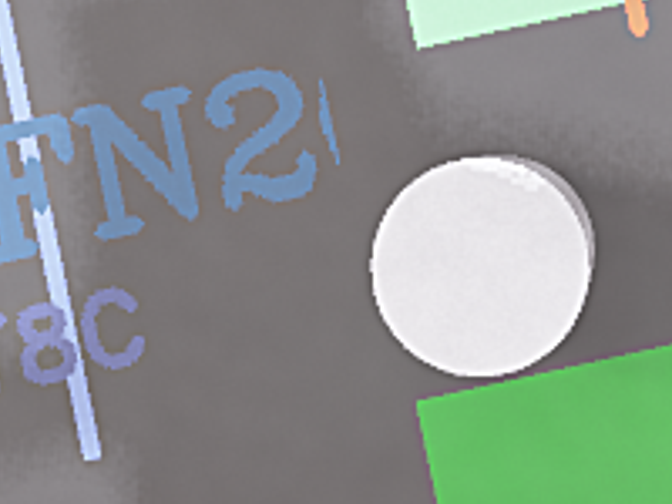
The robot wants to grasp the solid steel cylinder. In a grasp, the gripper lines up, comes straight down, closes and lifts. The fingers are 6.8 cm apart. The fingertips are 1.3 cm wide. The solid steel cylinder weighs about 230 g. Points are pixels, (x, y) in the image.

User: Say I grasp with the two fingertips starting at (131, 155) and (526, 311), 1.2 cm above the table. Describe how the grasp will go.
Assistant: A finger hits the solid steel cylinder on the way in.
